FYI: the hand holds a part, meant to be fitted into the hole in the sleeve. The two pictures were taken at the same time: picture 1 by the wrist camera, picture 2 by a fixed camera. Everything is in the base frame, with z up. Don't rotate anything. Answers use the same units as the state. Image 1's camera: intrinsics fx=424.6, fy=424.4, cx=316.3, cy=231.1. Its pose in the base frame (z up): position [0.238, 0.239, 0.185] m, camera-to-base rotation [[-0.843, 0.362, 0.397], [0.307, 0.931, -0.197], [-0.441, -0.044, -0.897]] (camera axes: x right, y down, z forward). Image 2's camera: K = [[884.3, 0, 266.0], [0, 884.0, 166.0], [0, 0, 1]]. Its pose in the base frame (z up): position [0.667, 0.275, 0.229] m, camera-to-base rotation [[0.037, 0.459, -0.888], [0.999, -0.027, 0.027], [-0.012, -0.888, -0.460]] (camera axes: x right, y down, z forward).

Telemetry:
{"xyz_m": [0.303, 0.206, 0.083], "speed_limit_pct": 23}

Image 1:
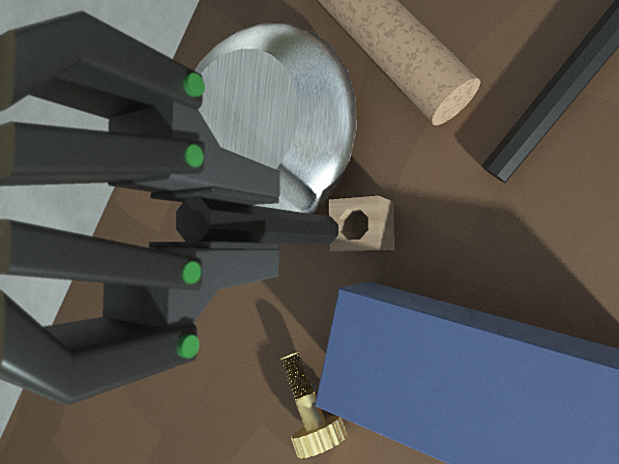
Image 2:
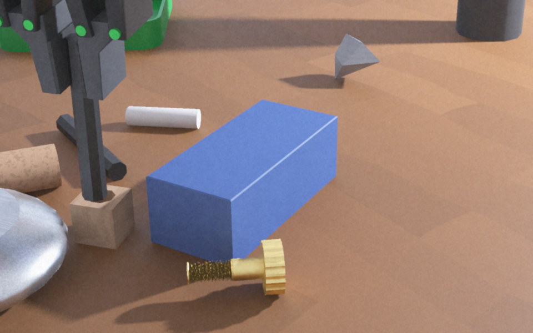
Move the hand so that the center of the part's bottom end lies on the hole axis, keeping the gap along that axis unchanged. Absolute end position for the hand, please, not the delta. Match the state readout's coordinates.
[0.293, 0.207, 0.083]
